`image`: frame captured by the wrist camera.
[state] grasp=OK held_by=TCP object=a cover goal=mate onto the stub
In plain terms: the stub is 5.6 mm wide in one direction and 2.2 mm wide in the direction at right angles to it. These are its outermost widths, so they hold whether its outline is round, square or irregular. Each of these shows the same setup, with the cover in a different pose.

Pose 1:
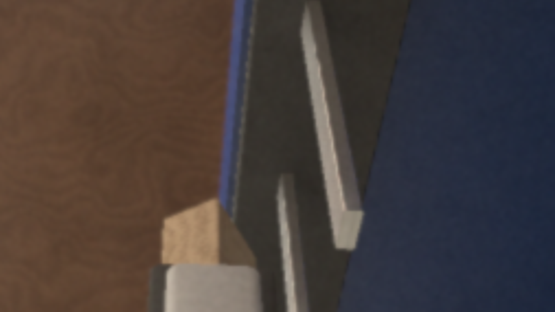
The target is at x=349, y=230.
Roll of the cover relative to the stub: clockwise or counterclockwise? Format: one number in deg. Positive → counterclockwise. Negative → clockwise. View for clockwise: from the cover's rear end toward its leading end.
30

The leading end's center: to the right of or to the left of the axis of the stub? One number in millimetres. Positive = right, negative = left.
-16

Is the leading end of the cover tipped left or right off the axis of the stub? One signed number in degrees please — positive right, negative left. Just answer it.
0

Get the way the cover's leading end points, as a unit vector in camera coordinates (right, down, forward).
[0.00, -0.74, 0.68]

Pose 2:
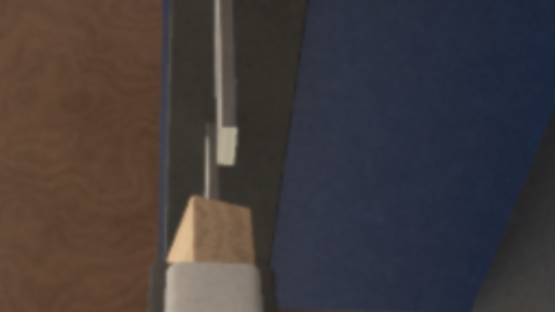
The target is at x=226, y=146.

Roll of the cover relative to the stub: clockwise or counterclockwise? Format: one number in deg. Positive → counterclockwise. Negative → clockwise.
-15

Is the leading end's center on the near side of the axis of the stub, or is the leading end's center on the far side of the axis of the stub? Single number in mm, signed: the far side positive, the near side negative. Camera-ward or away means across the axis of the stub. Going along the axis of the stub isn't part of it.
0

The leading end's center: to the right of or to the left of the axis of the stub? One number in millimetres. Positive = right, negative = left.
-2

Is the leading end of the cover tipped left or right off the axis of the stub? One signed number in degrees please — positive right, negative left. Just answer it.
-1

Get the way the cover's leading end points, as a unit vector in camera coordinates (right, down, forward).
[-0.02, -0.76, 0.65]

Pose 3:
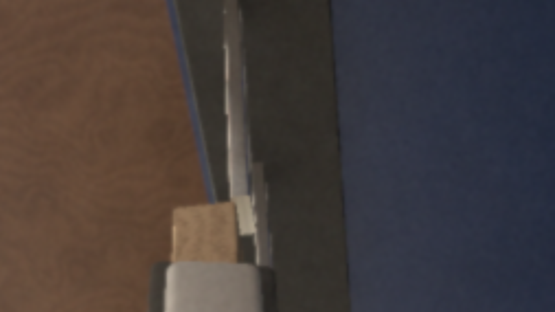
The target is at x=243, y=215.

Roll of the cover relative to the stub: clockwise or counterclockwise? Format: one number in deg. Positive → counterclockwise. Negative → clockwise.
-2

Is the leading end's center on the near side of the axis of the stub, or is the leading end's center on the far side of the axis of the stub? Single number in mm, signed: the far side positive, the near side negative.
2

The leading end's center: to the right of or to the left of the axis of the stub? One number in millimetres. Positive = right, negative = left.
-4

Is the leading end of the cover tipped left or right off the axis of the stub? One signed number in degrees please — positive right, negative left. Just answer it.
0

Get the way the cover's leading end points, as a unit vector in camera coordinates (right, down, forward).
[0.00, -0.74, 0.68]

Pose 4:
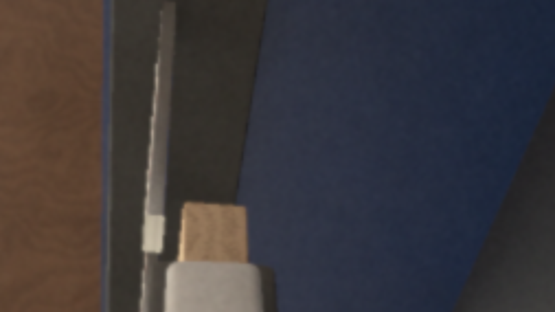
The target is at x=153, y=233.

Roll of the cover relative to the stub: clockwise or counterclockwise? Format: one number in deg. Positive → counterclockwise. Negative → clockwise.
0

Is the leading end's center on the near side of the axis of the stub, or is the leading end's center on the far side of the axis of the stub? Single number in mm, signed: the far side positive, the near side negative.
-1

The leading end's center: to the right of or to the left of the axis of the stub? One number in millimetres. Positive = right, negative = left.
7

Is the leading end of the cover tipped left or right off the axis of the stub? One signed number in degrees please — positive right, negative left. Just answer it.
0

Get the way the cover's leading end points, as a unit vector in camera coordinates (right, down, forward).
[0.00, -0.74, 0.68]
